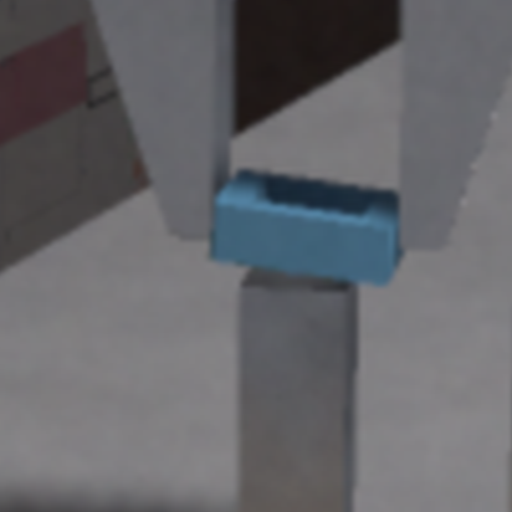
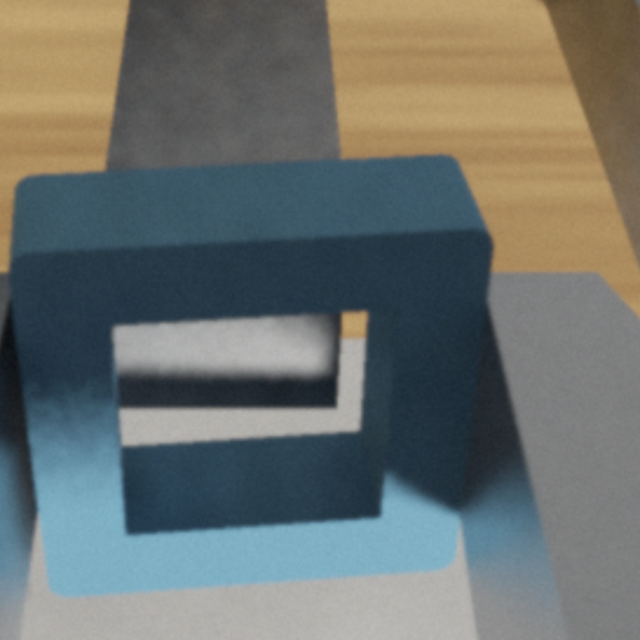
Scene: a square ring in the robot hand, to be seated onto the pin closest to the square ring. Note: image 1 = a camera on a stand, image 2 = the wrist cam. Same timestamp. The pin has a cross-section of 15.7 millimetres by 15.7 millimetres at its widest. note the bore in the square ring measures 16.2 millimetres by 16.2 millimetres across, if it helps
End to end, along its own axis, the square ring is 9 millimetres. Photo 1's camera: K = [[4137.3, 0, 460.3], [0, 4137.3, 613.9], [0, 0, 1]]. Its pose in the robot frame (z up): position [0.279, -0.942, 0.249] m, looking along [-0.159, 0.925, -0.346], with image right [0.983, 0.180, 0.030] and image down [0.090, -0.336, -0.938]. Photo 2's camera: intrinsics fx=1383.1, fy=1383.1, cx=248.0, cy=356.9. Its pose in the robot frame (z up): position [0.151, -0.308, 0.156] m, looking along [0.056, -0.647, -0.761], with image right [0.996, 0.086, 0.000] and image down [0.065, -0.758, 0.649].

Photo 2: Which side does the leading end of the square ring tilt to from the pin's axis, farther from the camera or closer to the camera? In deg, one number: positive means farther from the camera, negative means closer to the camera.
+3.2
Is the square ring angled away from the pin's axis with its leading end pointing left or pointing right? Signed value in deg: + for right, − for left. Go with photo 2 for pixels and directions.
-5.4
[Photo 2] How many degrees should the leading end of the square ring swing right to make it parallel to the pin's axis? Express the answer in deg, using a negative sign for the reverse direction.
+5.4
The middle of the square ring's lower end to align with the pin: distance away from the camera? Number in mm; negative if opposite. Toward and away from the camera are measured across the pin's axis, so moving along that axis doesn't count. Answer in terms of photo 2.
+0.6
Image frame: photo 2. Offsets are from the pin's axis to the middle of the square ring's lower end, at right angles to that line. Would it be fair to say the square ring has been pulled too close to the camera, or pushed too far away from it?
pulled
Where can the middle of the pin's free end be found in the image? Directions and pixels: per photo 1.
[300, 275]
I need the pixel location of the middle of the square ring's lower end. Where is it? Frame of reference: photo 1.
[308, 255]
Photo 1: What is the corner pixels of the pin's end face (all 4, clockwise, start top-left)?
[254, 258], [359, 264], [346, 292], [239, 286]
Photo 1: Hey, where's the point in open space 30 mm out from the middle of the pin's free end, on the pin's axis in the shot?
[303, 75]
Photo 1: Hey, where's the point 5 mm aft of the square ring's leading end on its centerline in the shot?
[312, 222]
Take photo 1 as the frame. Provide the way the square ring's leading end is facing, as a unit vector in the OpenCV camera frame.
[-0.13, 0.94, 0.30]
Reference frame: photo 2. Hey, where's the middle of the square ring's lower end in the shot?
[241, 342]
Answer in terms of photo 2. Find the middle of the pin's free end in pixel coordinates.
[223, 321]
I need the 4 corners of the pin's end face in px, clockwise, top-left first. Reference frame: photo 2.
[96, 224], [347, 224], [337, 409], [112, 409]
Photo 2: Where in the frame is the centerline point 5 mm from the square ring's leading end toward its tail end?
[248, 391]
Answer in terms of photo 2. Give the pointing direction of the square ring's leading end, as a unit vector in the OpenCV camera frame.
[-0.10, -0.60, 0.79]
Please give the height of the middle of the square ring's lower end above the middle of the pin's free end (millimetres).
2.9
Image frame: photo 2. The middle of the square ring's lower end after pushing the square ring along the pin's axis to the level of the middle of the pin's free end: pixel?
[241, 314]
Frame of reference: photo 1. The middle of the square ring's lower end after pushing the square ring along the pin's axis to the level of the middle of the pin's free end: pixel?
[308, 274]
